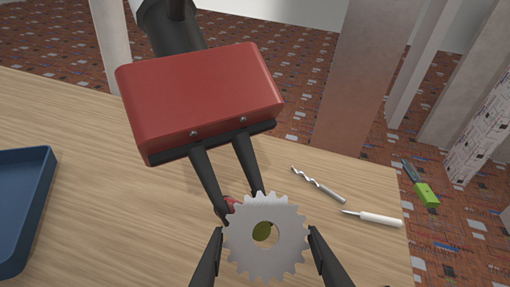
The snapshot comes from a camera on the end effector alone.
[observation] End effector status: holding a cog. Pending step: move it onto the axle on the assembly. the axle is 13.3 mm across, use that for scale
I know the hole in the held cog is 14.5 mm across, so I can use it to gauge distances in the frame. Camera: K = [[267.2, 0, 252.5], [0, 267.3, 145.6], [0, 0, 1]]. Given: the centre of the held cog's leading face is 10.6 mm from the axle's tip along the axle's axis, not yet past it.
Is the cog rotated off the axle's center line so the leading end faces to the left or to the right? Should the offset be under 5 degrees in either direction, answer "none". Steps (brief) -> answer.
Leading end at (265, 234)
10 mm back along its center line: (266, 234)
If it were straight, that would be at (272, 239)
The difference has a component of 5.9 px to the left
At about 1.8 px/mm, that's 5.9 / 1.8 = 3.3 mm
Its back end leans asin(3.3 / 10) = 19° that way, so its leading end points to the right
Answer: Right
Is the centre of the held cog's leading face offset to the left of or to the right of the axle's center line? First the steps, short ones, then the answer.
Leading end at (265, 234), axle at (260, 229)
Gap along the axis ≈ 10.6 mm
Pushed straight on, it lands at (258, 230)
Its miss has a component of 2.5 px to the left
Scale that way ≈ 1.59 px/mm
Offset = 2.5 / 1.59 = 1.6 mm
Answer: Left
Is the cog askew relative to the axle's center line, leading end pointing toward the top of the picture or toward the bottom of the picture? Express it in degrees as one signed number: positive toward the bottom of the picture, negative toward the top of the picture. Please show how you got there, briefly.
Leading end at (265, 234)
10 mm back along its center line: (266, 234)
If it were straight, that would be at (272, 239)
The difference has a component of 4.9 px toward the top of the picture
At about 1.99 px/mm, that's 4.9 / 1.99 = 2.5 mm
Its back end leans asin(2.5 / 10) = 14° that way, so its leading end points toward the bottom of the picture
Answer: 14
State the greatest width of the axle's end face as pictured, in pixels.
23 px
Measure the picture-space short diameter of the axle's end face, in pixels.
20 px
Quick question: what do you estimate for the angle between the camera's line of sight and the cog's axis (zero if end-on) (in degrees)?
3 degrees
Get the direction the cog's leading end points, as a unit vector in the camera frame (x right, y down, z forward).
[-0.01, 0.30, 0.95]
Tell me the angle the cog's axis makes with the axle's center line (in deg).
24 degrees
